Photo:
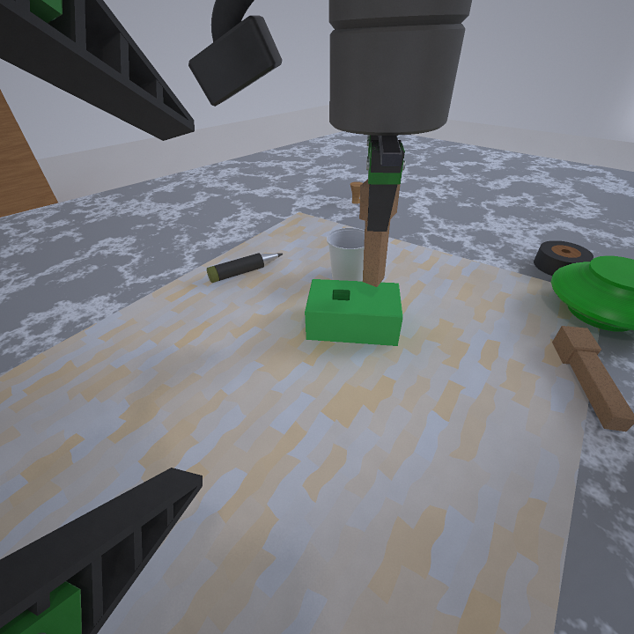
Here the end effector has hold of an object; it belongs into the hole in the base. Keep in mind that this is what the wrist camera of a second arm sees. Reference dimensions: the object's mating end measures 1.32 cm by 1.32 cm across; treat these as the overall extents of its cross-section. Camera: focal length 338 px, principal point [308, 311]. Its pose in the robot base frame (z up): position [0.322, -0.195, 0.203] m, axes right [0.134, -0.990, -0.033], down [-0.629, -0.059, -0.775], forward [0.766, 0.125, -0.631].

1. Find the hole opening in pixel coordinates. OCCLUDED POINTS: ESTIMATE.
[340, 294]
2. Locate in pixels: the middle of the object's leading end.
[373, 279]
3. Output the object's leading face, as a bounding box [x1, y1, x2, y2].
[362, 272, 384, 287]
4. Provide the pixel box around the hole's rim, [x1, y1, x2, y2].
[331, 289, 350, 300]
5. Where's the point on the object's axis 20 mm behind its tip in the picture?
[374, 260]
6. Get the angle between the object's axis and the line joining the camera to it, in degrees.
48
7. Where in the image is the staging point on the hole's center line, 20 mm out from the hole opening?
[341, 274]
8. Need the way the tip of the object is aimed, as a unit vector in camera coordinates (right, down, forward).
[0.09, 0.67, 0.73]
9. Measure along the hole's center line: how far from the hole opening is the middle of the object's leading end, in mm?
18 mm
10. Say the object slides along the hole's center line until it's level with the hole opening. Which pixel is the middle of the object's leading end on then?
[371, 297]
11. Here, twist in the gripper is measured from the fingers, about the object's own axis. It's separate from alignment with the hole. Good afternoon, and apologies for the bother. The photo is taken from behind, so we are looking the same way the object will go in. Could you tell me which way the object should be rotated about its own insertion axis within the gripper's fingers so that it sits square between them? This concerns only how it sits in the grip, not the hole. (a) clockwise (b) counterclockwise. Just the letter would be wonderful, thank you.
b
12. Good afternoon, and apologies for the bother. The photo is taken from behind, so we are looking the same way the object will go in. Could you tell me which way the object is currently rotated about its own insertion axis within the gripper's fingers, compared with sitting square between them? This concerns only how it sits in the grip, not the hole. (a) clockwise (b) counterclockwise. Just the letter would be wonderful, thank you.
a
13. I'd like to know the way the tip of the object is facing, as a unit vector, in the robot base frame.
[0.15, -0.03, -0.99]
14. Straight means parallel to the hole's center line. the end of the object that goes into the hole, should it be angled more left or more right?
left
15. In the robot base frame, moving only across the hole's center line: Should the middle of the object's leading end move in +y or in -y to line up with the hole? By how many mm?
26 mm +y
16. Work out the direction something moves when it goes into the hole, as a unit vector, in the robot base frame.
[0.00, 0.00, -1.00]
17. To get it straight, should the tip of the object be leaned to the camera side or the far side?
Lean it 9° to the camera side.
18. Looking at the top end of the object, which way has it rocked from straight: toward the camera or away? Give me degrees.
Toward the camera, 9°
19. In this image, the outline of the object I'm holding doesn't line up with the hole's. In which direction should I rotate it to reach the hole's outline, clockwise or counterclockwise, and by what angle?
Counterclockwise, 28°.
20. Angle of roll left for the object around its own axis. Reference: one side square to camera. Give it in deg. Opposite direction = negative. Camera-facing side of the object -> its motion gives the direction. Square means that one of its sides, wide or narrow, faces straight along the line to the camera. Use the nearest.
25
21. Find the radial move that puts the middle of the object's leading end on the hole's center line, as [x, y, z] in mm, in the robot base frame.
[2.1, 25.6, 0.0]
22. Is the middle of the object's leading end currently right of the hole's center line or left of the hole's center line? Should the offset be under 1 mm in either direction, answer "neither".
right
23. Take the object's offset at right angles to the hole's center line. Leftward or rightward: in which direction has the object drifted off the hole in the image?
Rightward
